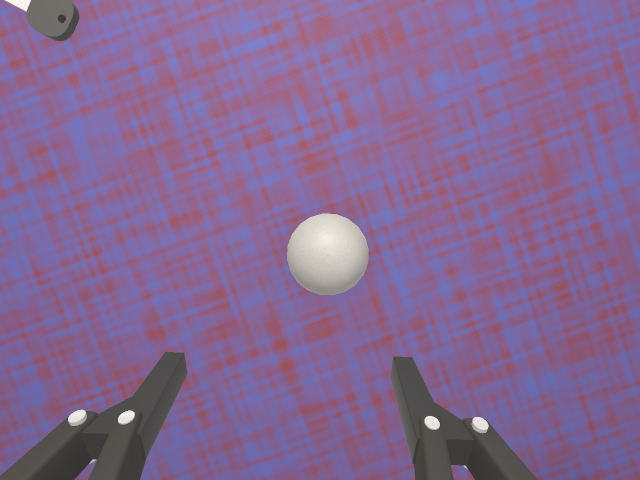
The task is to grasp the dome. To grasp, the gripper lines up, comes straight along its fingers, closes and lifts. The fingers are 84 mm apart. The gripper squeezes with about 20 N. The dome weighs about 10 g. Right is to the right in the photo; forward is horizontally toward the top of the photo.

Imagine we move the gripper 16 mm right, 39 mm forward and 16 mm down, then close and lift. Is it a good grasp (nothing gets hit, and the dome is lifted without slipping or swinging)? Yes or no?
No

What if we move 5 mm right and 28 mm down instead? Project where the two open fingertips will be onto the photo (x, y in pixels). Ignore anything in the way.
(217, 340) and (388, 343)

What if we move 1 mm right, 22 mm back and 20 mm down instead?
(205, 392) and (383, 395)

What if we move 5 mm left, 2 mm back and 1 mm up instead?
(171, 369) and (379, 373)

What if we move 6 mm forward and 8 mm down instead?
(193, 341) and (387, 345)

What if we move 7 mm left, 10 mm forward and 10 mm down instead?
(177, 332) and (370, 336)

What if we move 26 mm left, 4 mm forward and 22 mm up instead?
(81, 380) and (329, 384)
